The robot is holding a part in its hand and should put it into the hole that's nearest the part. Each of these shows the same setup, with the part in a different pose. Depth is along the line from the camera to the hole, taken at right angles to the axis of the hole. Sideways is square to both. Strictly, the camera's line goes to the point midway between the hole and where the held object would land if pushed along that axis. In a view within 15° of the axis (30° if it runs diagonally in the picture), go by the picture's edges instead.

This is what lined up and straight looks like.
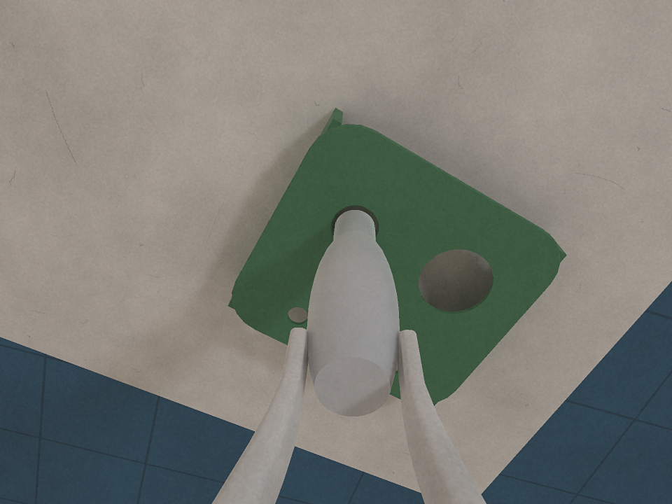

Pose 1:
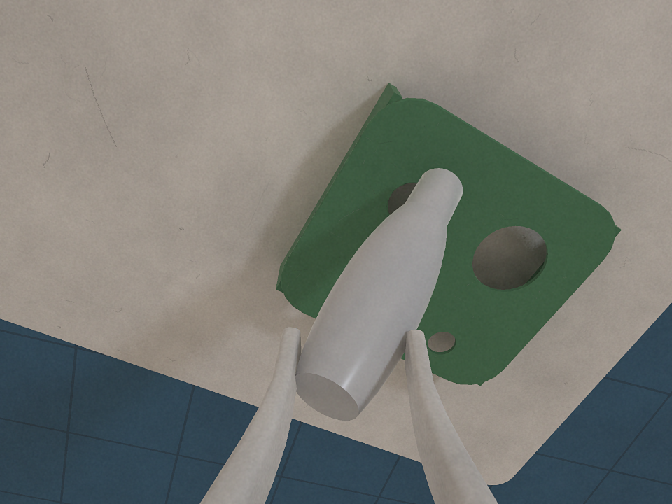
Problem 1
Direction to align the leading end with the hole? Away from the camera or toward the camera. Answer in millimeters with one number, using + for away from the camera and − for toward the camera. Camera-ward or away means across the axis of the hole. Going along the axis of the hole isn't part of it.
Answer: 6

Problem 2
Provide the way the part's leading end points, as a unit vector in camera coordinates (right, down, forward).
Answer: [0.43, -0.63, 0.65]

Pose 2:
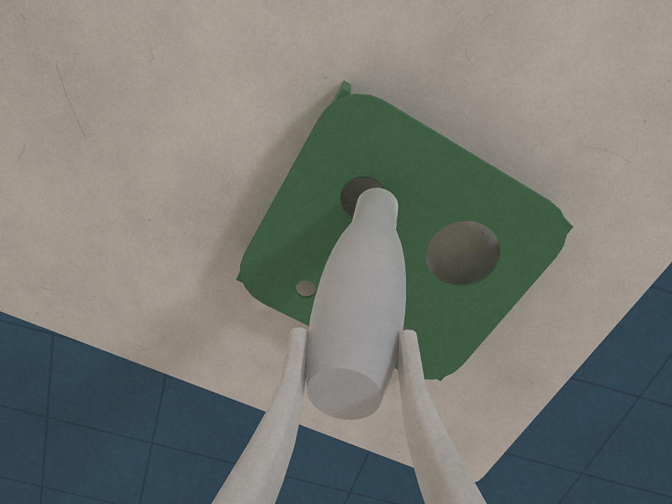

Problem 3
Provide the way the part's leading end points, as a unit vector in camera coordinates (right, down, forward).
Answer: [0.15, -0.55, 0.82]

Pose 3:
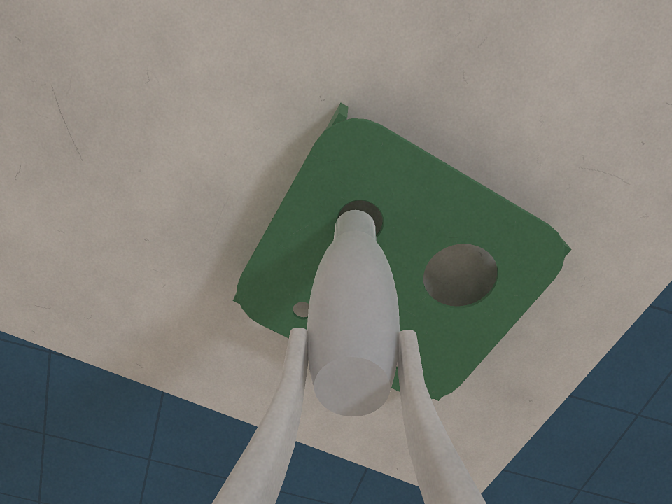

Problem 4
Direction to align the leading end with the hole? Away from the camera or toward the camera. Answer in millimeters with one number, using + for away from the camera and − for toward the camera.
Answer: -2

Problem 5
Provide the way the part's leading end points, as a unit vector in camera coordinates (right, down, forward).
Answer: [0.04, -0.44, 0.90]

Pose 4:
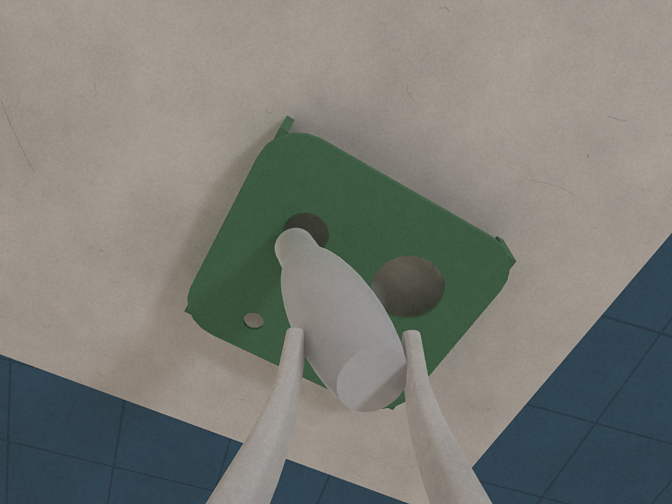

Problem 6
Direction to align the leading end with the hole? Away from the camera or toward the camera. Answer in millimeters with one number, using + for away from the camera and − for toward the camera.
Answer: -4

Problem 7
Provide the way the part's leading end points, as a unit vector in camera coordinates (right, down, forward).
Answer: [-0.27, -0.34, 0.90]

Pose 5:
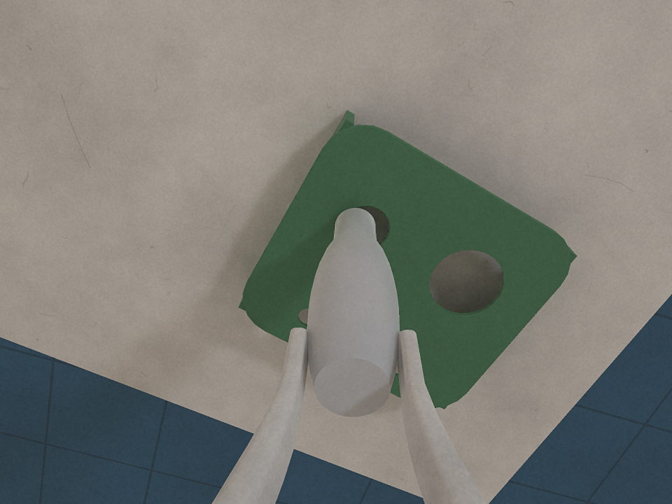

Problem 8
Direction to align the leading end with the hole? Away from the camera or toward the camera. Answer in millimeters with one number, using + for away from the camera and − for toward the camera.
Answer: 1

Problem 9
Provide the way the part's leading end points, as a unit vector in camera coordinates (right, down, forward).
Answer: [0.04, -0.45, 0.89]
